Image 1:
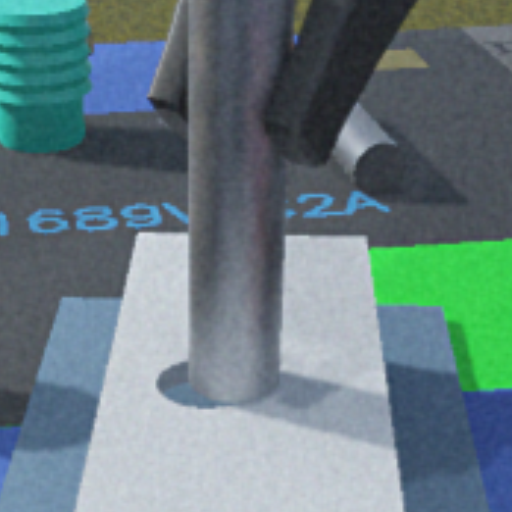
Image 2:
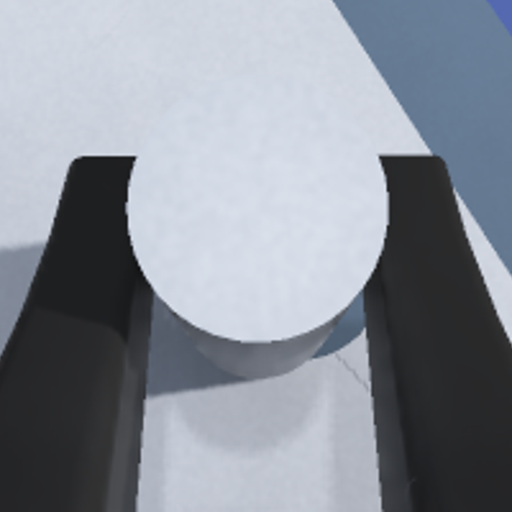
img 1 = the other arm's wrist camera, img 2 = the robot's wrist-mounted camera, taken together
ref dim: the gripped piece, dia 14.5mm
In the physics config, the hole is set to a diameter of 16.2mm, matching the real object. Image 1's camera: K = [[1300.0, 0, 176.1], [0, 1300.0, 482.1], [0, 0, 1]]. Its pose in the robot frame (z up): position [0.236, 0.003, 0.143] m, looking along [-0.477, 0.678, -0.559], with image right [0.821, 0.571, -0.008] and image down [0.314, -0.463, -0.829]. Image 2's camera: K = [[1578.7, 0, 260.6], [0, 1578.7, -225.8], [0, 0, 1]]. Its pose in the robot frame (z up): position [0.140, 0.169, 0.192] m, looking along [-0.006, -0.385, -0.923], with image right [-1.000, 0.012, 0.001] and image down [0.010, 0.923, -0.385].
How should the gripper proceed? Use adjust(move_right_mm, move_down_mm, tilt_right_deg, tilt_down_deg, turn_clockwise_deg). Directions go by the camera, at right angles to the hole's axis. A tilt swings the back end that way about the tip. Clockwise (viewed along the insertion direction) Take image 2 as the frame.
adjust(3.7, -2.5, 0, 0, 0)
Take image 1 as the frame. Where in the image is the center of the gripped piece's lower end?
[234, 379]
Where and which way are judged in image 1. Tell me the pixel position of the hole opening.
[206, 382]
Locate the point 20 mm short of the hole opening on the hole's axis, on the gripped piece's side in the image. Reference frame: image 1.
[206, 267]
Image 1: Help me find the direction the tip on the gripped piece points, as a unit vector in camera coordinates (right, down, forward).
[0.01, 0.83, 0.56]
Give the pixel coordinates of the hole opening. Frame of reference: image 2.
[298, 267]
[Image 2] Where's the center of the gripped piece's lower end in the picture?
[258, 294]
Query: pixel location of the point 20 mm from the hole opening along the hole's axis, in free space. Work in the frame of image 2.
[303, 243]
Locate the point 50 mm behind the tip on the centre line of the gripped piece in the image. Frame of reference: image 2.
[257, 229]
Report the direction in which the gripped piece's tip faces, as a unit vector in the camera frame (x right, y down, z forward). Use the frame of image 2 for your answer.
[0.00, 0.39, 0.92]
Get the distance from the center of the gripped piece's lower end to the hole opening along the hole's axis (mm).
1 mm
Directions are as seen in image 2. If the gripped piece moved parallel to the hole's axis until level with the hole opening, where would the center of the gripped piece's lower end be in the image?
[258, 295]
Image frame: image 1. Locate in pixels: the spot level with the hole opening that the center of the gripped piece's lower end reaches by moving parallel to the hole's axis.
[234, 383]
